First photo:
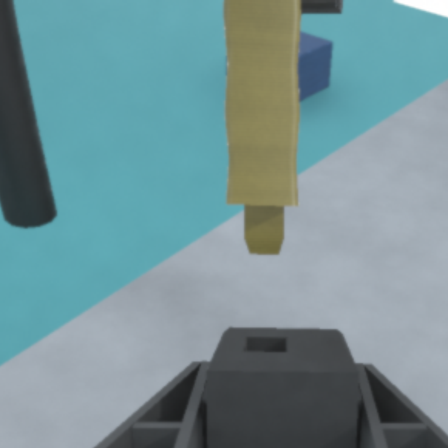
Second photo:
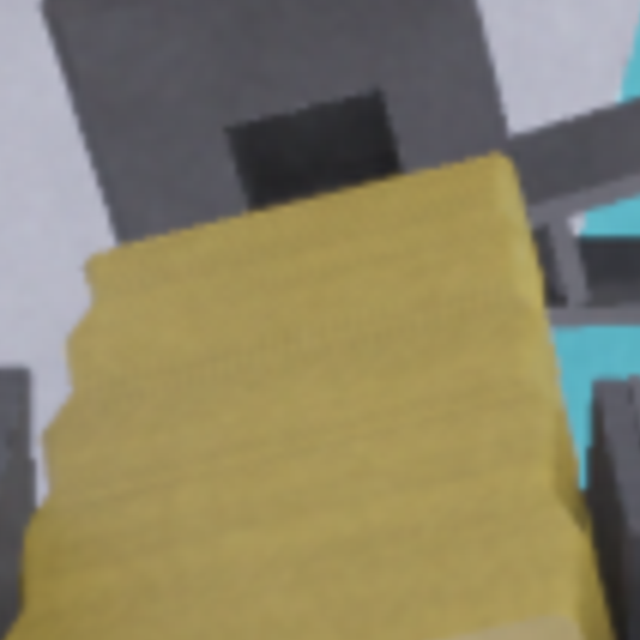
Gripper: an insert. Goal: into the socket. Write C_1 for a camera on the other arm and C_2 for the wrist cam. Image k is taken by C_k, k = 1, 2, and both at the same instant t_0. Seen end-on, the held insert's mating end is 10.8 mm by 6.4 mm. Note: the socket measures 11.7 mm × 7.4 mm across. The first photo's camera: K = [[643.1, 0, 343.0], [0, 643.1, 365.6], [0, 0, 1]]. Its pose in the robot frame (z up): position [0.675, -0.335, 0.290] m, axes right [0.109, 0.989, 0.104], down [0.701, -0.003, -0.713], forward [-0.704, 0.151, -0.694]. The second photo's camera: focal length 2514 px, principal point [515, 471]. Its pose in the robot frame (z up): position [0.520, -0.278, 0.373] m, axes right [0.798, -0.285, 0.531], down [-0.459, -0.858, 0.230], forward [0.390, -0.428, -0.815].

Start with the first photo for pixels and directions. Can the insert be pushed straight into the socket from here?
Yes. It's lined up and straight, so slide it straight in.

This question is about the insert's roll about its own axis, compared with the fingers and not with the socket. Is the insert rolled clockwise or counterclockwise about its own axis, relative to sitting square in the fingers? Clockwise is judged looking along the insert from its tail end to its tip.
counterclockwise

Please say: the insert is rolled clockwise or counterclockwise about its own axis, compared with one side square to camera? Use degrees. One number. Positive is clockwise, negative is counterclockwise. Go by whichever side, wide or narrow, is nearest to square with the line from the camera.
2
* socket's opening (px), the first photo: [266, 343]
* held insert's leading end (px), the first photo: [265, 252]
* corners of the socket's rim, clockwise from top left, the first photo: [247, 336], [286, 337], [287, 351], [243, 351]
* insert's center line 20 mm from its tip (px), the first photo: [265, 129]
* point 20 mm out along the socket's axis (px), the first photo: [266, 229]
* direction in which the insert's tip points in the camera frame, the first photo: [-0.03, 0.97, 0.25]
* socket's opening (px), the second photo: [315, 157]
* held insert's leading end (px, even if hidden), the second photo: [316, 237]
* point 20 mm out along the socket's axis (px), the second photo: [313, 254]
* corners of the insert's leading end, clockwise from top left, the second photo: [247, 218], [365, 189], [383, 255], [267, 284]
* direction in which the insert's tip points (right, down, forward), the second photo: [-0.07, -0.43, 0.90]
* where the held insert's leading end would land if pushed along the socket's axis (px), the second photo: [317, 160]
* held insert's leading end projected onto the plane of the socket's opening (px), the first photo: [264, 343]
